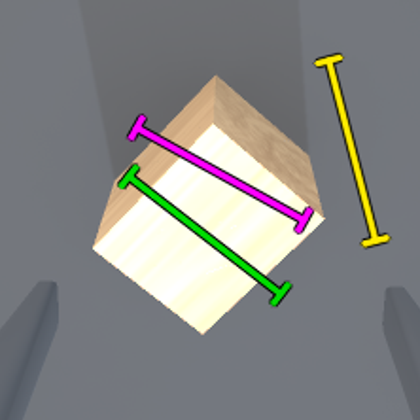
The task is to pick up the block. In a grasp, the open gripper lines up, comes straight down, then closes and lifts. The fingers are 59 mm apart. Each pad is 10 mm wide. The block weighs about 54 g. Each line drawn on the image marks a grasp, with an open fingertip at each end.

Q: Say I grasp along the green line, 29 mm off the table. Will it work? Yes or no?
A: Yes
